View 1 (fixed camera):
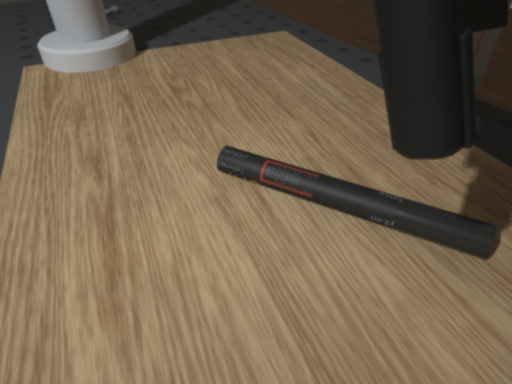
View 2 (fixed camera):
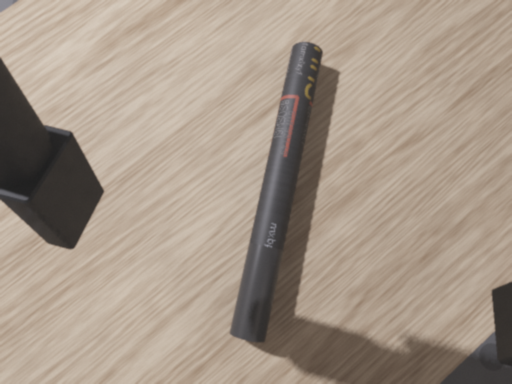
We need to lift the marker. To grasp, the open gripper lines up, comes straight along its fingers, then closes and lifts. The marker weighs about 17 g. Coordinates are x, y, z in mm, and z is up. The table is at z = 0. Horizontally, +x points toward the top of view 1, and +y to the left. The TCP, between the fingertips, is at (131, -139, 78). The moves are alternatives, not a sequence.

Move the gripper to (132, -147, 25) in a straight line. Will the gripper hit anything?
No.

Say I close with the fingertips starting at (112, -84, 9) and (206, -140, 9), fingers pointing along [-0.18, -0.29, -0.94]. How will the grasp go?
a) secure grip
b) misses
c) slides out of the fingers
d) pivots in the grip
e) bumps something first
a

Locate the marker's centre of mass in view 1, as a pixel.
(338, 194)

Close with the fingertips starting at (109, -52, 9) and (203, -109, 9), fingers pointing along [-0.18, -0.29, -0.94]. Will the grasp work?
Yes

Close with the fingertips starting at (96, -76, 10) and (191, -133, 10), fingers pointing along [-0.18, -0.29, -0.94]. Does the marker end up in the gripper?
Yes

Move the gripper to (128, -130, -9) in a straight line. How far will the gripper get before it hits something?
About 76 mm

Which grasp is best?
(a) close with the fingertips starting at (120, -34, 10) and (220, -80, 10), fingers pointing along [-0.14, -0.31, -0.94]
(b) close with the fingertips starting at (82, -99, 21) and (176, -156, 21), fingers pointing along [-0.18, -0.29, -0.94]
(a)

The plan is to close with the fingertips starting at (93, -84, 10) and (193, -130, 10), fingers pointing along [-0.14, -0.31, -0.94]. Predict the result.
It's held firmly, and lifts cleanly.

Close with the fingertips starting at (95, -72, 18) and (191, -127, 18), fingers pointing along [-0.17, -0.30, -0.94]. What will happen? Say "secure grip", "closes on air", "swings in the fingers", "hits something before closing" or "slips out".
slips out

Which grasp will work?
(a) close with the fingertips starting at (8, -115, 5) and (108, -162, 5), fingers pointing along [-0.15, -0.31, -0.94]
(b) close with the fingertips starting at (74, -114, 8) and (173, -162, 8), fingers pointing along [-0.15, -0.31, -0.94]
(b)
